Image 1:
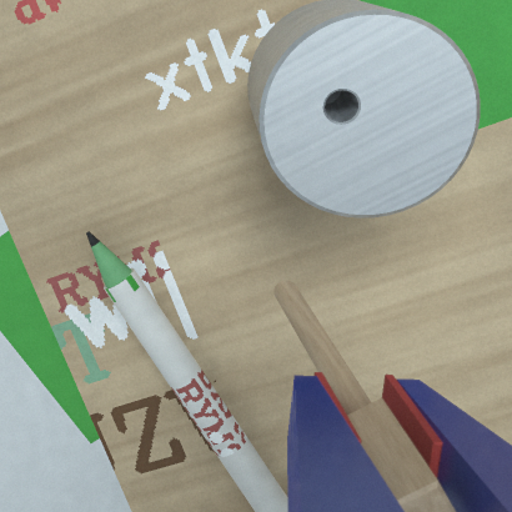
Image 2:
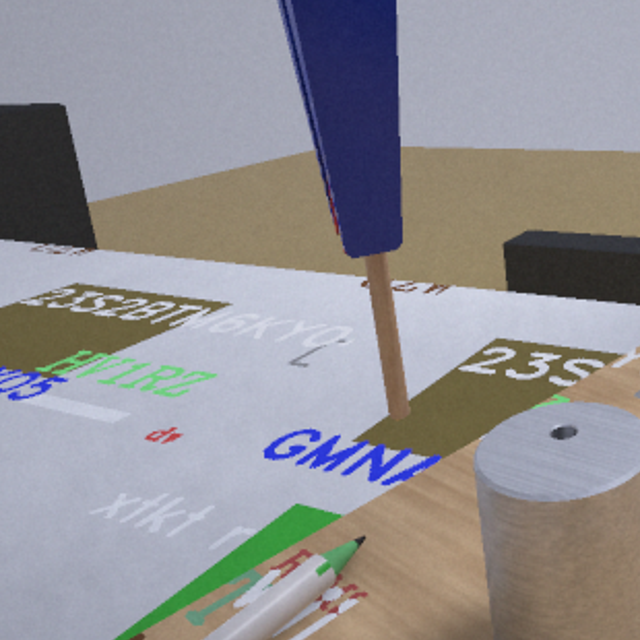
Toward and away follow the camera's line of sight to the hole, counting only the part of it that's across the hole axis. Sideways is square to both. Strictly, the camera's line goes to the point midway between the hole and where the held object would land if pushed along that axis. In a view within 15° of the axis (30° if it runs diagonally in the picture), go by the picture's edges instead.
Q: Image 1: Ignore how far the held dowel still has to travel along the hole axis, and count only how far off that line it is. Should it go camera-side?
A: Yes.
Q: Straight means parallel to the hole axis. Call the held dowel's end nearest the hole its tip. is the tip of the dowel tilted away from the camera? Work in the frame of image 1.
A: no
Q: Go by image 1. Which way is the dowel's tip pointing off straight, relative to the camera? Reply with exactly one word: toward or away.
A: toward
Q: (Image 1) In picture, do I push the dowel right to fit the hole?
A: Yes
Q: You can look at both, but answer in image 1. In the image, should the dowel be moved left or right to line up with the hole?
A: Right
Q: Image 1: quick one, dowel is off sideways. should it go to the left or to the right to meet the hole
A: to the right
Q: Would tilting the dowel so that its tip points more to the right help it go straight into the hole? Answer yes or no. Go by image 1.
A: yes
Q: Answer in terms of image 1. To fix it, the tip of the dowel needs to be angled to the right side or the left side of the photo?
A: It needs to be angled to the right side.
